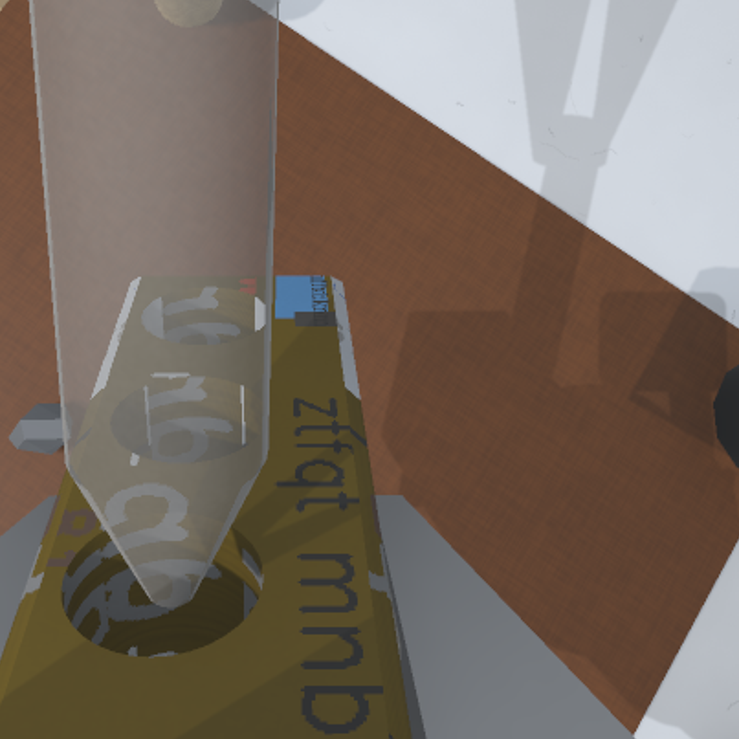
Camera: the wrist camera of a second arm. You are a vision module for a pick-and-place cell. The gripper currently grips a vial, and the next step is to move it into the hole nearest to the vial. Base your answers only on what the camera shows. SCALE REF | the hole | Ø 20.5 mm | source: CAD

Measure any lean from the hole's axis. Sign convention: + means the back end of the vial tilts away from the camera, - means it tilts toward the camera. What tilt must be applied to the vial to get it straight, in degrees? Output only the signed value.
-4
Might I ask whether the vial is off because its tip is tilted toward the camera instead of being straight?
Yes
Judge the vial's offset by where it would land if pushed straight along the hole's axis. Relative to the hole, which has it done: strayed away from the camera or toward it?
toward
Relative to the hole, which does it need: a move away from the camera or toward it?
away
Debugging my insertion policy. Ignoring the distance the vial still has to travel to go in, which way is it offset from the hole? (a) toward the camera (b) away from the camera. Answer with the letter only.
a
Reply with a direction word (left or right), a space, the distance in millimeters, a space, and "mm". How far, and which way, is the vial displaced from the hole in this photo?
right 1 mm
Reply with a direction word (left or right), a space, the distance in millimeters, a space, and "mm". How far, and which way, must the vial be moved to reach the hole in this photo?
left 1 mm
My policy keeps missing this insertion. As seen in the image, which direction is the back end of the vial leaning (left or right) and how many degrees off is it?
Right, 2 degrees
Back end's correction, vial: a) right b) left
b
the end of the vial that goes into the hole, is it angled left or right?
left
